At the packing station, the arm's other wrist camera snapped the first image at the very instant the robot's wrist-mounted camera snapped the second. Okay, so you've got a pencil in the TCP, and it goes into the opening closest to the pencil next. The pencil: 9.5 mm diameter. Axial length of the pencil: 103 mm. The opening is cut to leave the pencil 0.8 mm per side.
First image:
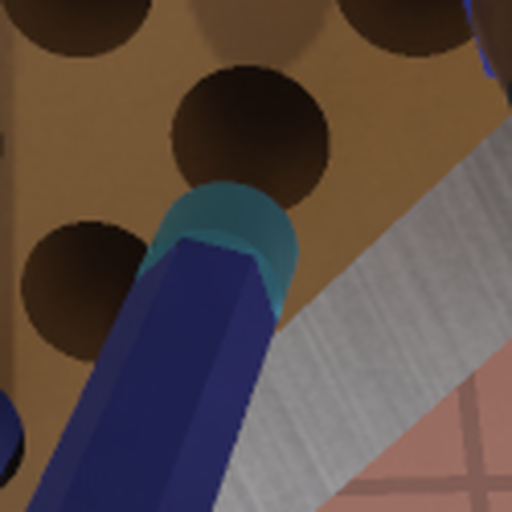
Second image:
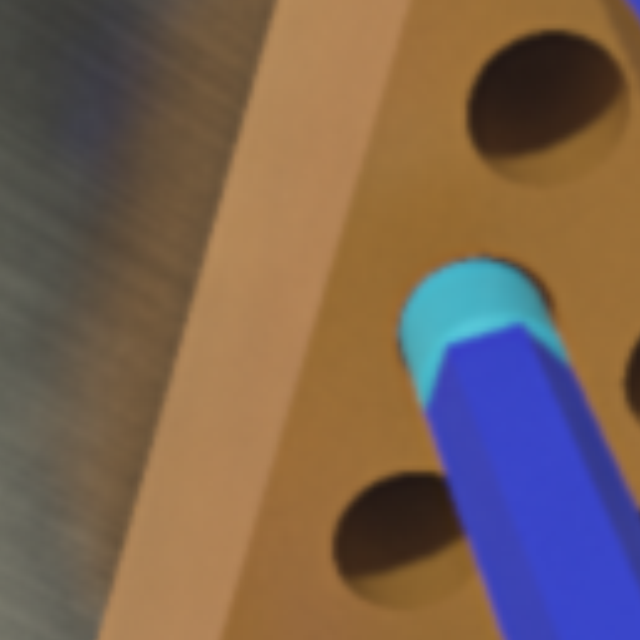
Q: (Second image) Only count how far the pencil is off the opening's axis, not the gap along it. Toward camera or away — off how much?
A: 5 mm toward the camera.
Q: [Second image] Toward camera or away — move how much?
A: 5 mm away from the camera.
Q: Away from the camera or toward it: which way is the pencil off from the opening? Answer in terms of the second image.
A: toward
